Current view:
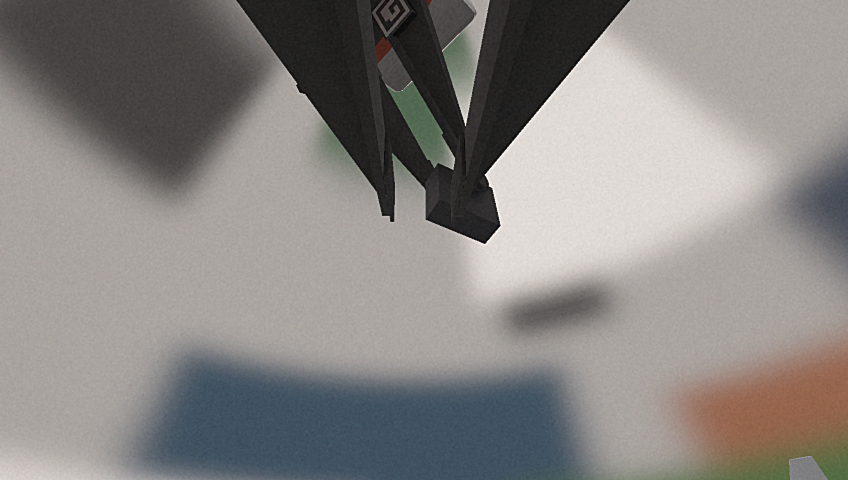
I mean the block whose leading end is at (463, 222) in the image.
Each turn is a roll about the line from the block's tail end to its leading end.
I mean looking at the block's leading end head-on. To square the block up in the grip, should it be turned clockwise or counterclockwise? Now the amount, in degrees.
Clockwise, 17°
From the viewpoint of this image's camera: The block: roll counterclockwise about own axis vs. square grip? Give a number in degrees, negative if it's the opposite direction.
17
